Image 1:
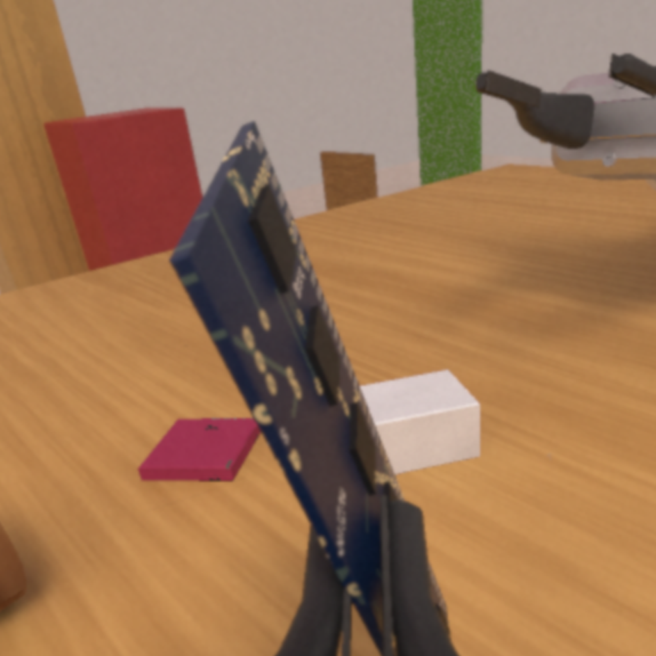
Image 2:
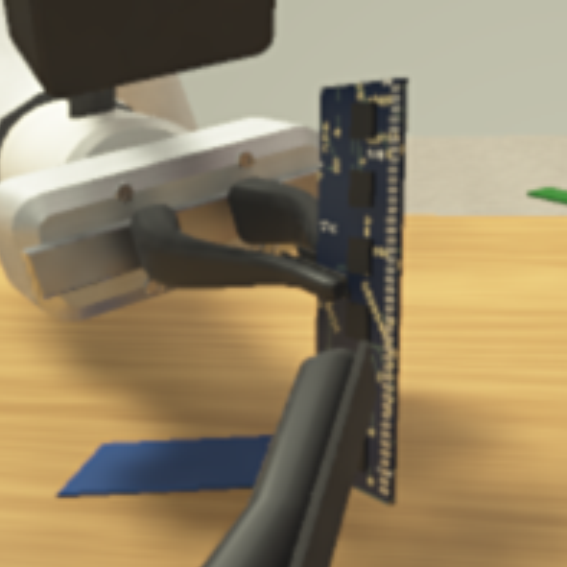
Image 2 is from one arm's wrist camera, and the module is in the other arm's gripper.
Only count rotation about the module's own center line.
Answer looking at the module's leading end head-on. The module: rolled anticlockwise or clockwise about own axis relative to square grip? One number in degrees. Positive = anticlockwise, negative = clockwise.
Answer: -19

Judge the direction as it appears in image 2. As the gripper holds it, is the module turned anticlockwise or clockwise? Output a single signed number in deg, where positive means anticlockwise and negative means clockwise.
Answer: -19

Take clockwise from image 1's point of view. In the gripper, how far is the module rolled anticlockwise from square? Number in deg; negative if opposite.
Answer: +19
